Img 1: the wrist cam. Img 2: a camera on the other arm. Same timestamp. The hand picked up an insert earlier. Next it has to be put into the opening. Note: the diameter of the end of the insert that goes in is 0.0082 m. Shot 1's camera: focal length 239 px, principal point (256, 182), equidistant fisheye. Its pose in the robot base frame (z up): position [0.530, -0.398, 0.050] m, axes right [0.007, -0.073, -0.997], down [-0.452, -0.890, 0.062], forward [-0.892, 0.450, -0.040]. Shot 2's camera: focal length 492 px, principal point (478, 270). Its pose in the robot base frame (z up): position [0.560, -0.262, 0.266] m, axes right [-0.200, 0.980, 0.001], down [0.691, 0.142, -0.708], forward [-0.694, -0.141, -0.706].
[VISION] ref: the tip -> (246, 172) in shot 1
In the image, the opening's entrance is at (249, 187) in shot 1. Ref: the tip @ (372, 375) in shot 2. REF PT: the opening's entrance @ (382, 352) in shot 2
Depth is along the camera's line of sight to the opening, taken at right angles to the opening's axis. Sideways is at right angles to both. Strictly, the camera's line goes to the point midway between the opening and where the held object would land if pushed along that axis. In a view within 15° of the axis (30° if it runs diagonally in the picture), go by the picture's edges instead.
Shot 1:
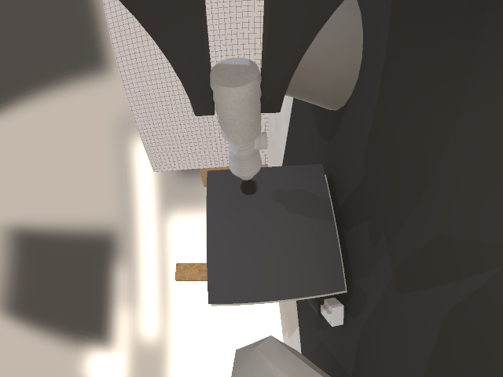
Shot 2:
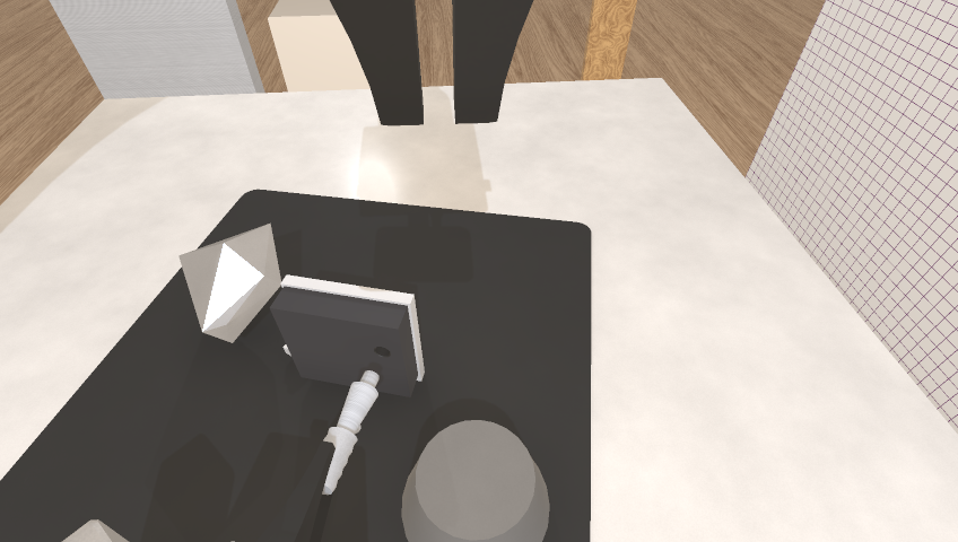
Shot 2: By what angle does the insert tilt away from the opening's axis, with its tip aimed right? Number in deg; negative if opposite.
3

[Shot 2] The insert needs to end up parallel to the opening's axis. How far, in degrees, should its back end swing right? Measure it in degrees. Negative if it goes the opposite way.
3

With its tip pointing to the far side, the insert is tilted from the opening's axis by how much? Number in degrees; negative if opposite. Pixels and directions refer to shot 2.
1

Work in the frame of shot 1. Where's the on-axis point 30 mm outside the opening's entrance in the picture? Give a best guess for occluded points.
(247, 155)

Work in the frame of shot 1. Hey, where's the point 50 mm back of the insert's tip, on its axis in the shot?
(237, 95)

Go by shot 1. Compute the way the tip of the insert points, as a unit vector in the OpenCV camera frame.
[0.02, 0.41, 0.91]

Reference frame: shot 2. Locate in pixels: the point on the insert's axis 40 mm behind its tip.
(337, 446)

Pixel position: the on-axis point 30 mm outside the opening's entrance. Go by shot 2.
(361, 401)

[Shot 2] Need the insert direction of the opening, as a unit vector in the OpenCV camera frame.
[0.20, -0.69, 0.69]

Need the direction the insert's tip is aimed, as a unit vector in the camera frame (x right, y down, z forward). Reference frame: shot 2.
[0.24, -0.66, 0.71]

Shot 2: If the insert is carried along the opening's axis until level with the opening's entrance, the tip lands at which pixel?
(382, 350)

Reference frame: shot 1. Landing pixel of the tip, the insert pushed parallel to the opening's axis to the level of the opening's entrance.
(247, 187)
